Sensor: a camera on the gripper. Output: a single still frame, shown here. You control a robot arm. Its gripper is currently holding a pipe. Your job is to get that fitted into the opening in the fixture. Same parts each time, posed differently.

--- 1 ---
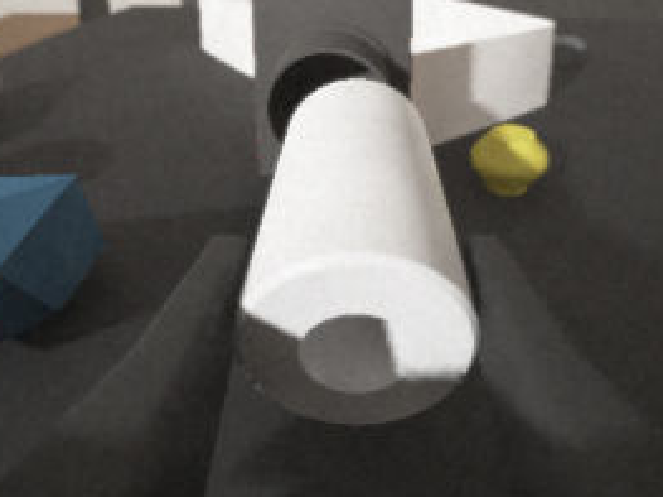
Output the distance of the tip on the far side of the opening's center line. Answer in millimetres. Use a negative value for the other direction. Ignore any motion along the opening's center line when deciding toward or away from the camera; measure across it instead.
-2
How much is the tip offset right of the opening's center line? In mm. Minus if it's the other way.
9

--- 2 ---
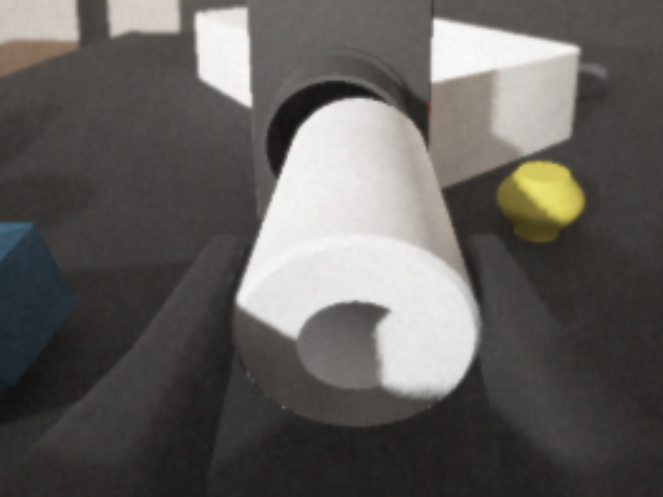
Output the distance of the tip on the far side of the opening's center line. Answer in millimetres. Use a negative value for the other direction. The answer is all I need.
4
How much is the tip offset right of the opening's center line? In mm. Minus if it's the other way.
6

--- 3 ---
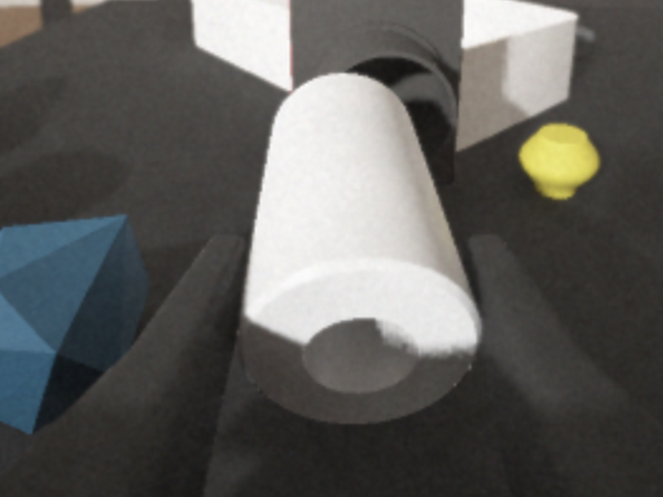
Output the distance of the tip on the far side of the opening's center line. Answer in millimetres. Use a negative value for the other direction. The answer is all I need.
-3
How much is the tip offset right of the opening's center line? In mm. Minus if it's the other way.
-13

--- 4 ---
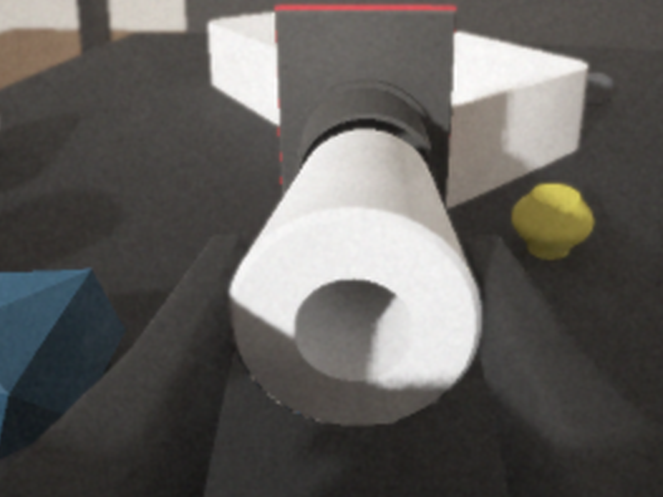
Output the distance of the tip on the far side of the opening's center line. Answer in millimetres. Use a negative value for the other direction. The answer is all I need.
0
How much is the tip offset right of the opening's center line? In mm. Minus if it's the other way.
0
